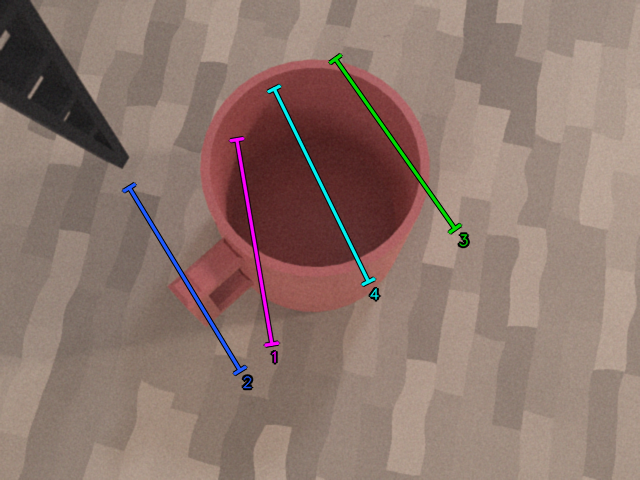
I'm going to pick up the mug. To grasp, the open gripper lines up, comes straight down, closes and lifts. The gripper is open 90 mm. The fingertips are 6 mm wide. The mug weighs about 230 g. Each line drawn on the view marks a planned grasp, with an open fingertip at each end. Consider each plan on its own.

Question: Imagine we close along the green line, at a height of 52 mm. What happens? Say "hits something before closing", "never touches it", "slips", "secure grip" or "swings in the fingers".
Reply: slips

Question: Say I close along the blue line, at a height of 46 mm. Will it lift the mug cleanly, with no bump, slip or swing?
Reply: Yes

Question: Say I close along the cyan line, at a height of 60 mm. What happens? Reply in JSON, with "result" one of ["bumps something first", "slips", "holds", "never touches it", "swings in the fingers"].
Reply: {"result": "holds"}
